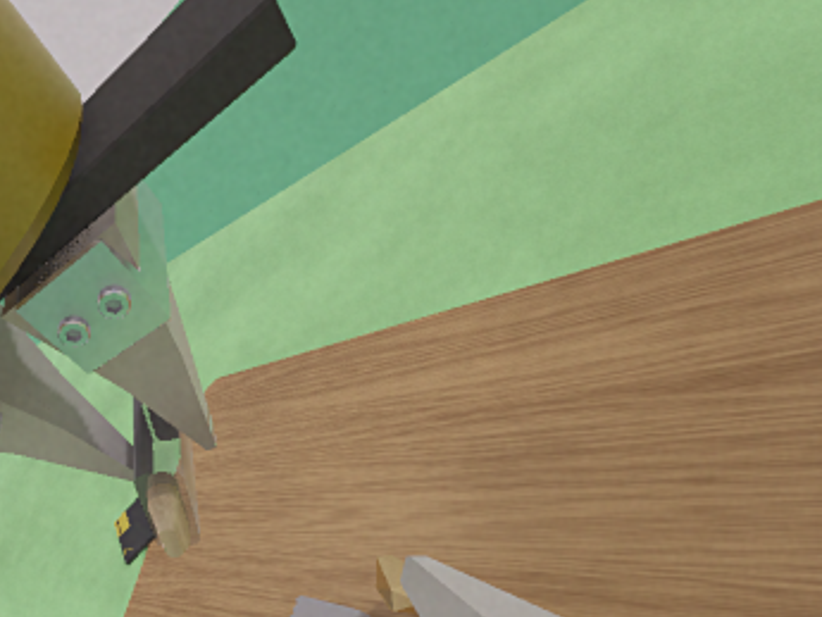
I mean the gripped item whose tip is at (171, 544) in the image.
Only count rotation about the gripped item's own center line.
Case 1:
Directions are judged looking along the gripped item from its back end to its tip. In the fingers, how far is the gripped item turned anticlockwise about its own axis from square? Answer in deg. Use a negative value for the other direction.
24.6
